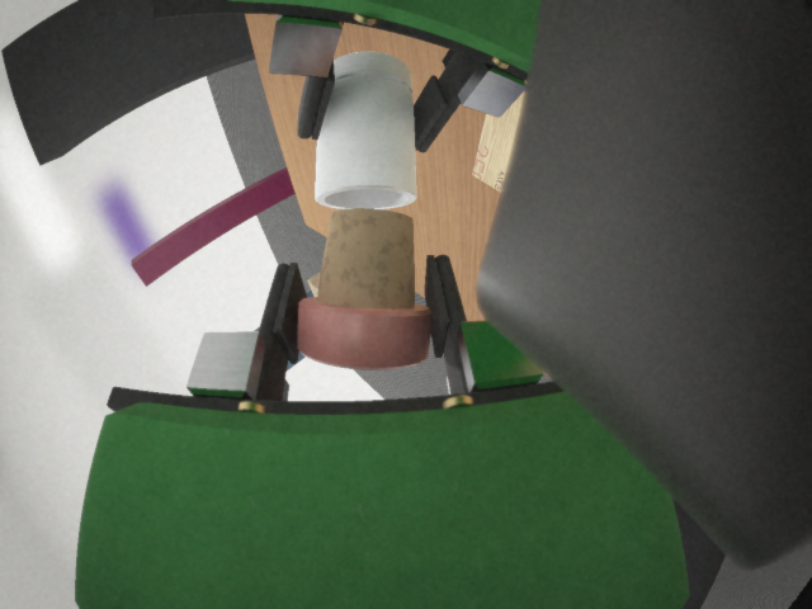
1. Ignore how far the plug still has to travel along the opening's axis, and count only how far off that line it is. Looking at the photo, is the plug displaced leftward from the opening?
No

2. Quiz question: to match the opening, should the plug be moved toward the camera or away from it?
Away from it

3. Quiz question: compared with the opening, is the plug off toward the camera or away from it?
Toward it

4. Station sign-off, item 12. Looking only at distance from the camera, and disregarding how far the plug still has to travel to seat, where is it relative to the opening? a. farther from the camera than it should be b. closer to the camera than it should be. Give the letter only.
b

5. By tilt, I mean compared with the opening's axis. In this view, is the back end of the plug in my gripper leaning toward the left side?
Yes

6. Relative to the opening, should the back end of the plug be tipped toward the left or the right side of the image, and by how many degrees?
Toward the right side, 5 degrees

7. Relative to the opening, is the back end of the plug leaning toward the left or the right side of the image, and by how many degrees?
Toward the left side, 5 degrees
